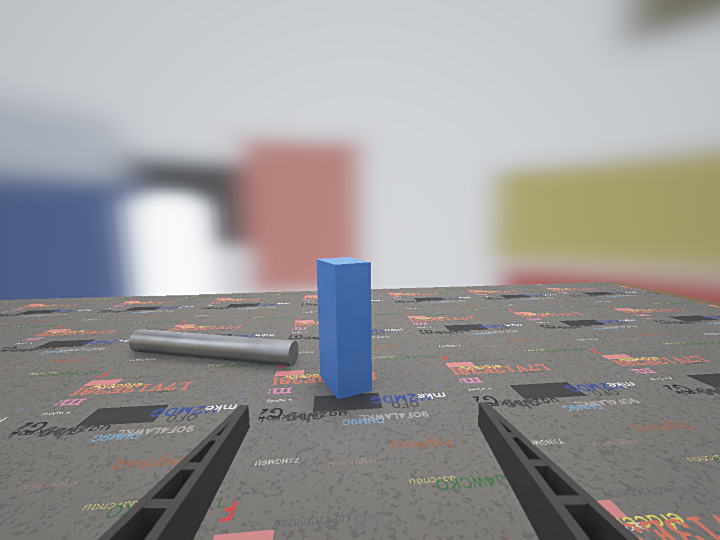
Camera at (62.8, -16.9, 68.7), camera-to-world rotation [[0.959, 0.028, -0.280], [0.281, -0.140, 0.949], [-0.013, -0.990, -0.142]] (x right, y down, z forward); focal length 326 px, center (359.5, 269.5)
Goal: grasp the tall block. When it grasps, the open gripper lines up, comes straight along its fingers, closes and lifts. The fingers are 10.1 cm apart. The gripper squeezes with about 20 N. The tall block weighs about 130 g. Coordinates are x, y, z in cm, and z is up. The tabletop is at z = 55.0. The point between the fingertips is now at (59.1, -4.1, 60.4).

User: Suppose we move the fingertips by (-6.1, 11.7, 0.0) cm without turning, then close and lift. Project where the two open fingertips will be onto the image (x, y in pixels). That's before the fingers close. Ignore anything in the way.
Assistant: (270, 325) and (391, 324)

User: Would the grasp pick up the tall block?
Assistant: Yes.

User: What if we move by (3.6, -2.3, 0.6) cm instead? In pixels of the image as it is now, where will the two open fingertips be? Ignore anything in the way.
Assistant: (299, 454) and (597, 451)

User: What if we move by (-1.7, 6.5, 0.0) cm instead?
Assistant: (287, 355) and (444, 353)

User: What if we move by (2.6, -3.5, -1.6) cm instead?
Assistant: (256, 534) and (568, 532)

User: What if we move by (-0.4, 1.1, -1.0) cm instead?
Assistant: (257, 421) and (468, 419)

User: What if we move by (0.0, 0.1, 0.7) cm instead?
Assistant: (249, 400) and (477, 397)

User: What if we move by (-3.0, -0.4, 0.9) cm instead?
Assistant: (184, 392) and (408, 390)

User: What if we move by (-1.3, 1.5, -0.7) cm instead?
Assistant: (244, 408) and (447, 406)
